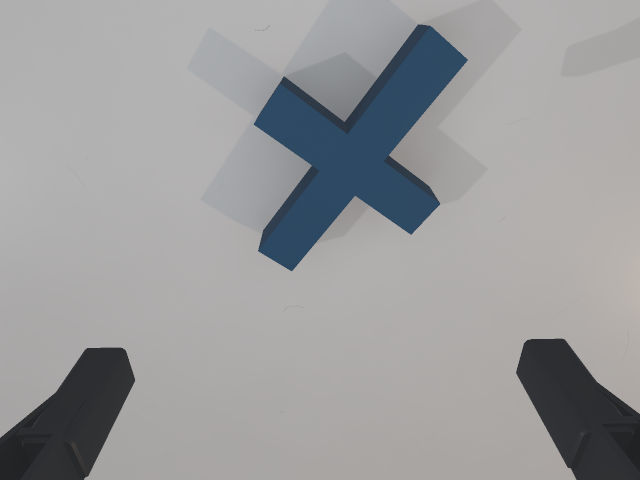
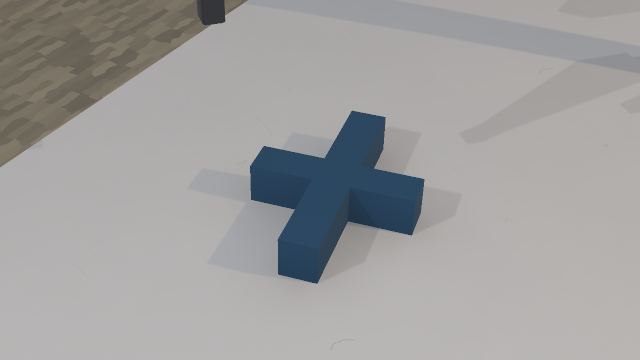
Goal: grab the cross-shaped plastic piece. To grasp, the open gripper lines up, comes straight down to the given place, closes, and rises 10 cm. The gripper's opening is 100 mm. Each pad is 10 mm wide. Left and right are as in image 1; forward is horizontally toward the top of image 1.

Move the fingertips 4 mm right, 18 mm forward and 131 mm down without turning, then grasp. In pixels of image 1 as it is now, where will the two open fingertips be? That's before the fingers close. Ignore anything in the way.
(231, 149) and (427, 145)

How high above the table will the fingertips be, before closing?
5 mm

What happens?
It's held firmly, and lifts cleanly.

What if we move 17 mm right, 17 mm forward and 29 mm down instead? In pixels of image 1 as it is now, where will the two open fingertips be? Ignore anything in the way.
(213, 252) and (547, 245)

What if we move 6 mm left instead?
(107, 364) and (494, 357)

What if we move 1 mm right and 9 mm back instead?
(142, 388) and (515, 381)

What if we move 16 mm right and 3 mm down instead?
(196, 356) and (576, 349)

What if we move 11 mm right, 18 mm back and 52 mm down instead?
(222, 301) and (481, 295)

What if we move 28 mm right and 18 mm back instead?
(245, 411) and (605, 404)
